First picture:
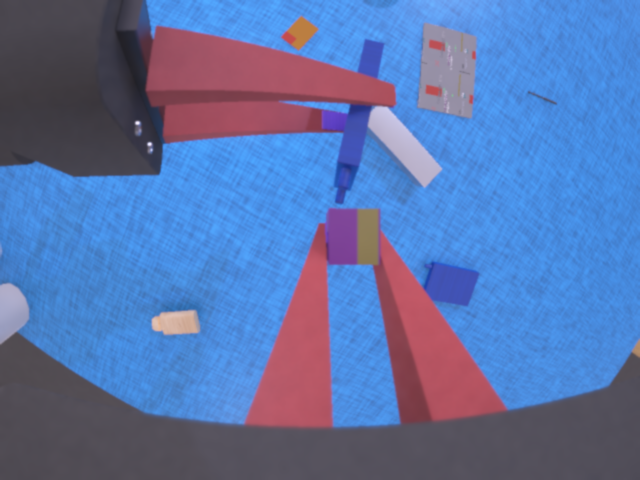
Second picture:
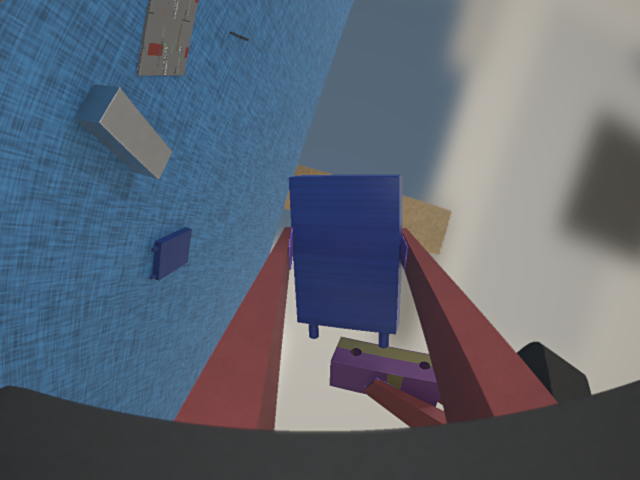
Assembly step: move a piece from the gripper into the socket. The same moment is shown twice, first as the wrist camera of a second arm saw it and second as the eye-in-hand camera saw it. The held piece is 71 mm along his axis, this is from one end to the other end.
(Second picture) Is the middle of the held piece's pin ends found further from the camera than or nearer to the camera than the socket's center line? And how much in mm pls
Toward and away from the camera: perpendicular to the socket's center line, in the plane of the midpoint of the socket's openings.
0.1 mm further
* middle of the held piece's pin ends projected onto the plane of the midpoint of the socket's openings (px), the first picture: [340, 213]
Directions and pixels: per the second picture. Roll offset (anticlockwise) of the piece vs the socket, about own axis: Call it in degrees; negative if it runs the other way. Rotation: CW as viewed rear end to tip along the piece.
-1
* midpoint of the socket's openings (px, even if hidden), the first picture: [349, 211]
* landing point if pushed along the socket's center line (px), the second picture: [347, 353]
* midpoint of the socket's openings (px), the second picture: [390, 359]
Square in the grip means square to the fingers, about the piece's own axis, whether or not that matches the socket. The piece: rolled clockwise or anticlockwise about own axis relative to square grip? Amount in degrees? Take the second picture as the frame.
20° clockwise
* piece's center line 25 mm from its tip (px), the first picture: [351, 146]
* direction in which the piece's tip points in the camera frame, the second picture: [0.04, 0.97, 0.24]
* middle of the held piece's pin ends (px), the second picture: [347, 342]
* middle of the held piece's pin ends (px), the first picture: [340, 197]
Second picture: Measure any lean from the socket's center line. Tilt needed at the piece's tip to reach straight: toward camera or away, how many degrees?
Away, 14°
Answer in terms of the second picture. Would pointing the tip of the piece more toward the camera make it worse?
Yes
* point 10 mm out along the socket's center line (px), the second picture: [393, 343]
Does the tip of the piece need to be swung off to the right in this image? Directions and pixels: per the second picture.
No.
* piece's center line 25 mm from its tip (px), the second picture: [347, 289]
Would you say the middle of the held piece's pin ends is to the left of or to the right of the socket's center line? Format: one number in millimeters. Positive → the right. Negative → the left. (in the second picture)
-19.7
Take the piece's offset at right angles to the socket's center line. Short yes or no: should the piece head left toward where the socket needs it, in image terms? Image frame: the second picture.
No
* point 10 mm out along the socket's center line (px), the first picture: [349, 186]
